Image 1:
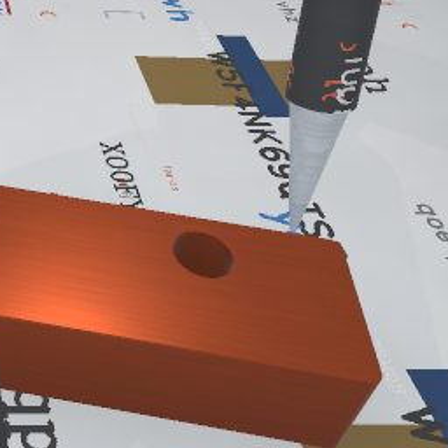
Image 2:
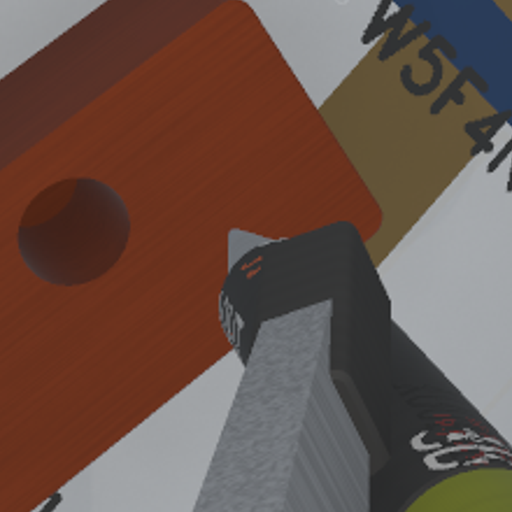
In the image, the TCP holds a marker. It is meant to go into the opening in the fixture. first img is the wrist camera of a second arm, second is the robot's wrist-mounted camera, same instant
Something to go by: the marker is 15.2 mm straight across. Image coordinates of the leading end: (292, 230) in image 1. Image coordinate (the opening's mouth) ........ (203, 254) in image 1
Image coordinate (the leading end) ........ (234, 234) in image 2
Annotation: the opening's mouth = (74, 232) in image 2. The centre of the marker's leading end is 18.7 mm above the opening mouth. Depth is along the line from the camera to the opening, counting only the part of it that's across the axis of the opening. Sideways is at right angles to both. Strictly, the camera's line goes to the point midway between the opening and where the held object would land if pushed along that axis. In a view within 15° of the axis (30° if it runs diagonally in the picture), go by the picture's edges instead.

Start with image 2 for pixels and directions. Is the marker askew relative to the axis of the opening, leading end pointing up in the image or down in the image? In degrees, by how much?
down, 8 deg
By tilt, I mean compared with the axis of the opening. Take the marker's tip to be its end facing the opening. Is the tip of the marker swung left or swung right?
It's swung right.
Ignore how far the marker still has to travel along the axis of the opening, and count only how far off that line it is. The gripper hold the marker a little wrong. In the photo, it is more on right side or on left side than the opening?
Right side
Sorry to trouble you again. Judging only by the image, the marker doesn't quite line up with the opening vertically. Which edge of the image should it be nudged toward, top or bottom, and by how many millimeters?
Bottom, 3.3 mm
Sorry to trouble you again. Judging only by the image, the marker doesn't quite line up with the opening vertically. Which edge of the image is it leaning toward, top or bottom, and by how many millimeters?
Top, 3.3 mm
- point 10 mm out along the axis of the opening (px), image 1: (213, 227)
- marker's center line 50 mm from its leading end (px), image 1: (333, 38)
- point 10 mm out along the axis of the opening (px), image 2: (96, 256)
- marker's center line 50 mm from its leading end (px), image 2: (313, 340)
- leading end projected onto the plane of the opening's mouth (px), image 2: (185, 191)
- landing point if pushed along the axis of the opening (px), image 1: (268, 280)
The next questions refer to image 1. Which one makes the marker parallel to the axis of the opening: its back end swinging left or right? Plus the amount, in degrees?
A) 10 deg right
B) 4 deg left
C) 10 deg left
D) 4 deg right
A
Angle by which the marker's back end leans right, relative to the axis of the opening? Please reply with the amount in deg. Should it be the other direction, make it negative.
-10
